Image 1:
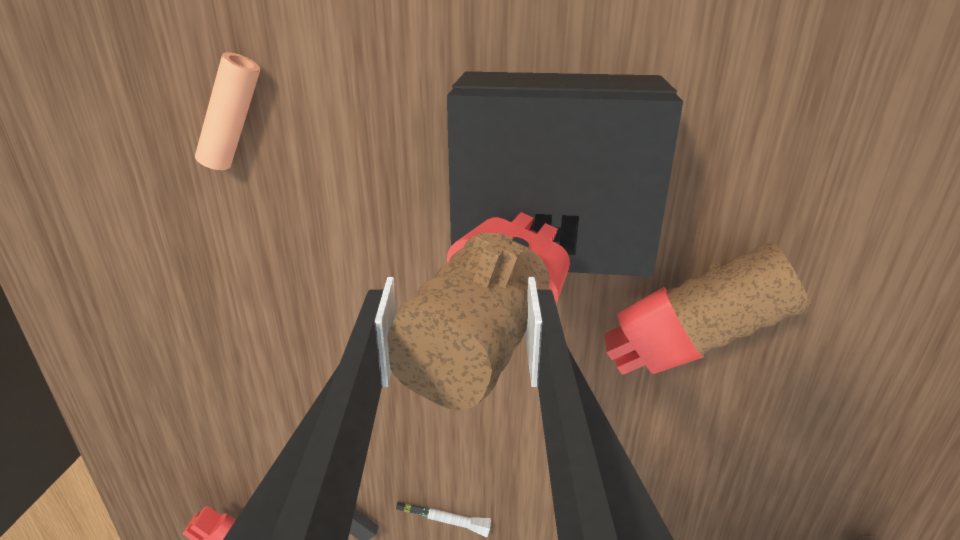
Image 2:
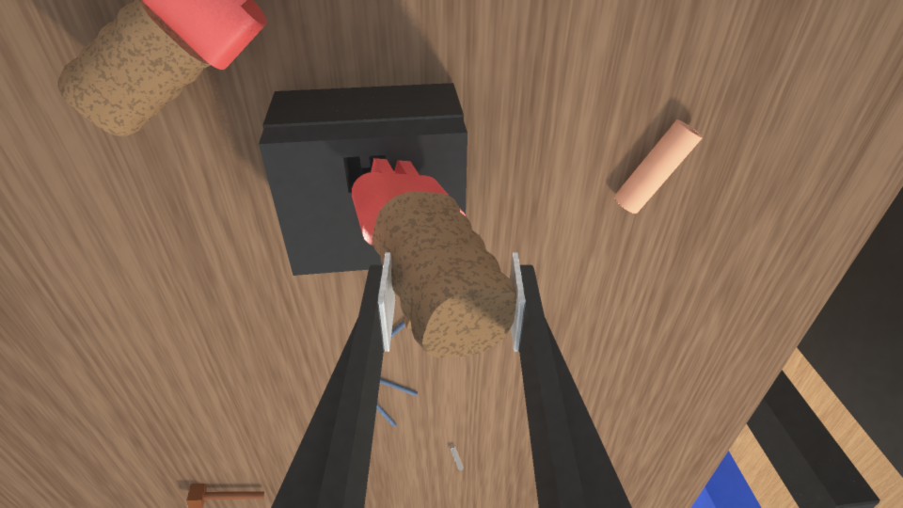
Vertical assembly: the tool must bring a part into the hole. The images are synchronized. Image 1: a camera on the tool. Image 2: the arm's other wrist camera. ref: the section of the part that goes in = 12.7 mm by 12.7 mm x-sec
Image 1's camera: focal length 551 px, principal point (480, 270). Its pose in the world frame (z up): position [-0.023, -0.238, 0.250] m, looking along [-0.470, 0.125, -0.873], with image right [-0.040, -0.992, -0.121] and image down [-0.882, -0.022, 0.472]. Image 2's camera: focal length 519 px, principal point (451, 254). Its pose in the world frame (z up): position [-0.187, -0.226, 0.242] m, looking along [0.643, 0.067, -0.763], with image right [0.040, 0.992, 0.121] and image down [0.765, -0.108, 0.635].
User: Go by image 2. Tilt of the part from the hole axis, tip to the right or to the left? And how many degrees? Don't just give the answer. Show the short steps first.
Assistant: Tip at (387, 175)
50 mm back along its center line: (441, 270)
If it were straight, that would be at (393, 275)
The difference has a component of 48.6 px to the right
At about 3.8 px/mm, that's 48.6 / 3.8 = 12.8 mm
Its back end leans asin(12.8 / 50) = 15° that way, so its tip points to the left
So: 15 deg left
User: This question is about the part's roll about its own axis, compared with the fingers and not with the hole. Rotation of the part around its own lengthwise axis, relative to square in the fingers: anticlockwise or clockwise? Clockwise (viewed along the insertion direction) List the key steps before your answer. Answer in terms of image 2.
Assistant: Across its tip, its midline runs from (370, 174) to (404, 176)
Square in the fingers, that would run from (370, 179) to (405, 172)
So it's rolled about 17° clockwise
So: Clockwise
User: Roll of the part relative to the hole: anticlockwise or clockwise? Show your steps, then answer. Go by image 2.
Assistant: Across its tip, its midline runs from (370, 174) to (404, 176)
Matched to the hole, that would run from (370, 179) to (405, 172)
So it's rolled about 17° clockwise
So: Clockwise
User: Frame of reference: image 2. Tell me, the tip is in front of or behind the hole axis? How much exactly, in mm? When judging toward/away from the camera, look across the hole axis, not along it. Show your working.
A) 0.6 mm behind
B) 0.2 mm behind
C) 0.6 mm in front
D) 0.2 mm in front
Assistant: Image 2: tip at (387, 175), hole at (366, 174)
Image 1: tip at (533, 236), hole at (555, 234)
Let g be the gap along the axis, d the offset away from image 2's camera, and s the offset to the right in image 2
s ≈ 7.0 mm
In image 2 it looks 0.2 mm out along the axis: 0.51 g + 0.86 d - 0.03 s = 0.2
In image 1 it looks 0.5 mm out along the axis: 0.41 g - 0.9 d - 0.12 s = 0.5
Solving: g = 1.9 mm, d = -0.6 mm
So: C
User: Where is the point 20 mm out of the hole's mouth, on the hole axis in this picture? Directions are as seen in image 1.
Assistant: (555, 263)
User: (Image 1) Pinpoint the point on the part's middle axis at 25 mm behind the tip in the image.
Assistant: (507, 270)
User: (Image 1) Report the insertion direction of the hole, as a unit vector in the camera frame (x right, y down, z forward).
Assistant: [0.12, -0.47, 0.87]
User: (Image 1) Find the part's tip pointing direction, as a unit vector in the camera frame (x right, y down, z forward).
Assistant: [0.37, -0.42, 0.83]
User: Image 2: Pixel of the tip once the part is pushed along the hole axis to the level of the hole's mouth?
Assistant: (387, 172)
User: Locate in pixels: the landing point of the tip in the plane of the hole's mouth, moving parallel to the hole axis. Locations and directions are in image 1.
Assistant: (533, 234)
